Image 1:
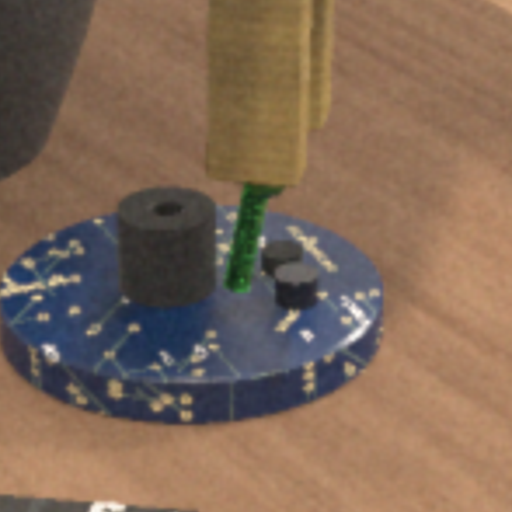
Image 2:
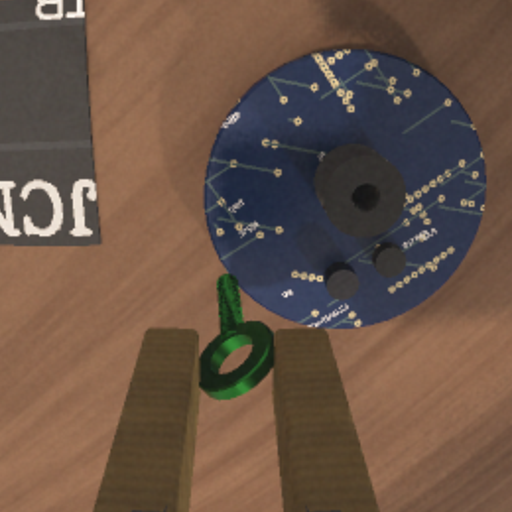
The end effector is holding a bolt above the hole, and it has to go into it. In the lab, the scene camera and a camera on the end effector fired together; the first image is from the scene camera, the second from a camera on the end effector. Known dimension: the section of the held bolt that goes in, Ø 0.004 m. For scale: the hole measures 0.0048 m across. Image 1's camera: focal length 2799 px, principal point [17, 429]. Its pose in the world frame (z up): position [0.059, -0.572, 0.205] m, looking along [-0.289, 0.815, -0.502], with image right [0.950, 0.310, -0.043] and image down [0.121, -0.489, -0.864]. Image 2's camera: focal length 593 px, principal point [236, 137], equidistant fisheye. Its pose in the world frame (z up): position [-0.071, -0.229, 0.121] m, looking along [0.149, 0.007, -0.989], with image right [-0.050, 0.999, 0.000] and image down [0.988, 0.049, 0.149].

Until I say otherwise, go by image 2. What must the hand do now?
Swing the bolt's back end 10.9 degrees toward the camera, pivoting on its tip. Move the bolt 28.1 mm right and 7.5 mm toward the camera. Then slide it straight in.

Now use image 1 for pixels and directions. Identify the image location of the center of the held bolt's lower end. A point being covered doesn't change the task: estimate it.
[235, 287]

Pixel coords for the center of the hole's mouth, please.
[166, 207]

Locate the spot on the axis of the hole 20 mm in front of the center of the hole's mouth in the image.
[164, 85]

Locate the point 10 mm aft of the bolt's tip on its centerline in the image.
[249, 223]

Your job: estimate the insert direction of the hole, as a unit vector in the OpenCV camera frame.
[0.04, 0.86, 0.50]

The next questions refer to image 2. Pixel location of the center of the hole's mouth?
[365, 197]

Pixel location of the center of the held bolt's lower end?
[227, 282]

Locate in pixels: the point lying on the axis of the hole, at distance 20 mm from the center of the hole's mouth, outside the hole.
[394, 231]

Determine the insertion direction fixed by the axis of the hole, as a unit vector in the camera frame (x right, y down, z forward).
[0.00, -0.15, 0.99]

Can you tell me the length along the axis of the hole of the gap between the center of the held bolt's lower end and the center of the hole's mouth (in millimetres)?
0.5 mm

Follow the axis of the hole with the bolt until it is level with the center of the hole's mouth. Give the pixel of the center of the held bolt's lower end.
[227, 281]

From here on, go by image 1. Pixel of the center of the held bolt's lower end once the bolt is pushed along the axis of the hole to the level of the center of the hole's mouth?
[235, 290]
